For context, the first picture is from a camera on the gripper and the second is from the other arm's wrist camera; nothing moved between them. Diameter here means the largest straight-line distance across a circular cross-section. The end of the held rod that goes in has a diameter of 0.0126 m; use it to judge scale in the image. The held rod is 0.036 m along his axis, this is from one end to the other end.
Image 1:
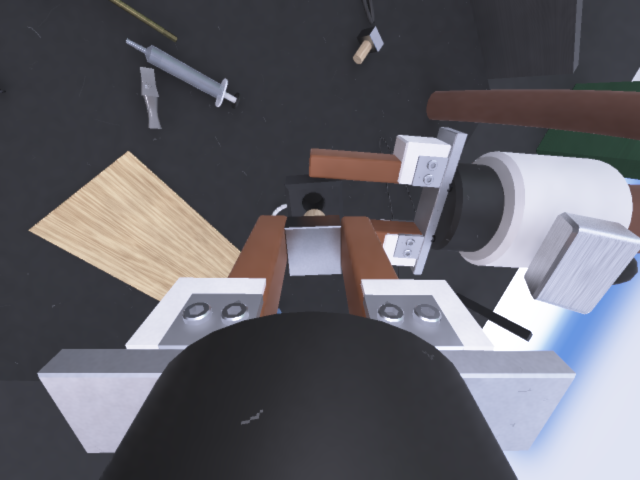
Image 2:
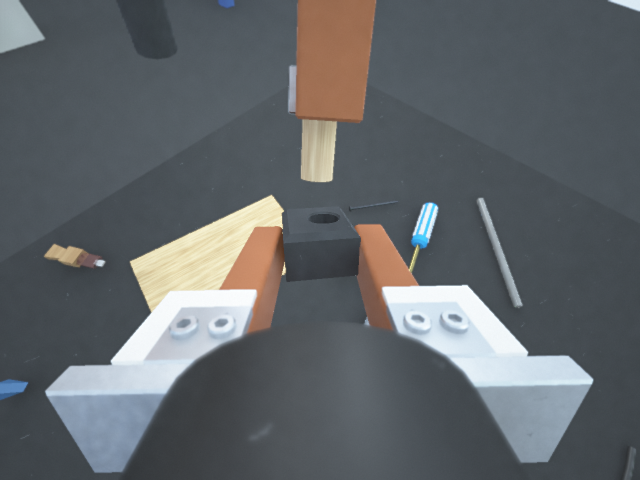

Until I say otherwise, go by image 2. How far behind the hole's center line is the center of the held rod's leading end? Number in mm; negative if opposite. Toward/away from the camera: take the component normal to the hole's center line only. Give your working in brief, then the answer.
Image 2: tip at [316, 178], hole at [323, 217]
Image 1: tip at [314, 220], hole at [313, 203]
Let g be the gap along the axis, d the offset away from image 2's camera, and s the offset to the right in image 2
s ≈ -2.7 mm
In image 2 it looks 15.5 mm out along the axis: 0.94 g + 0.35 d = 15.5
In image 1 it looks 0.4 mm across the axis (right is positive): -0.99 d + 0.1 s = 0.4
Solving: g = 16.7 mm, d = -0.7 mm
Answer: -0.7

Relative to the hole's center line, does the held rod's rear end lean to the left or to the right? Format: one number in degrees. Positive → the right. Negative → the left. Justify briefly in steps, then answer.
Tip at [316, 178]
20 mm back along its center line: [319, 124]
If it were straight, that would be at [315, 124]
The difference has a component of 3.8 px to the right
At about 2.7 px/mm, that's 3.8 / 2.7 = 1.4 mm
Its rear end leans asin(1.4 / 20) = 4° that way, so its tip points to the left
Answer: +4

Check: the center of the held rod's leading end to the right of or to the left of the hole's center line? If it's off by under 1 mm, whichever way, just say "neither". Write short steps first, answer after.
Tip at [316, 178], hole at [323, 217]
Gap along the axis ≈ 16.8 mm
Pushed straight in, it lands at [317, 217]
Its miss has a component of 6.3 px to the left
Scale that way ≈ 2.33 px/mm
Offset = 6.3 / 2.33 = 2.7 mm
Answer: left
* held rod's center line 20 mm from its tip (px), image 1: [314, 236]
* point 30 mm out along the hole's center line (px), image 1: [313, 227]
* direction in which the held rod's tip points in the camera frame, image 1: [-0.01, -0.44, 0.90]
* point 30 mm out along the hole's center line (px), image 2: [323, 143]
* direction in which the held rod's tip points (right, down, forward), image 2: [-0.06, 0.91, 0.41]
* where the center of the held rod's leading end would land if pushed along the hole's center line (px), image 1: [314, 207]
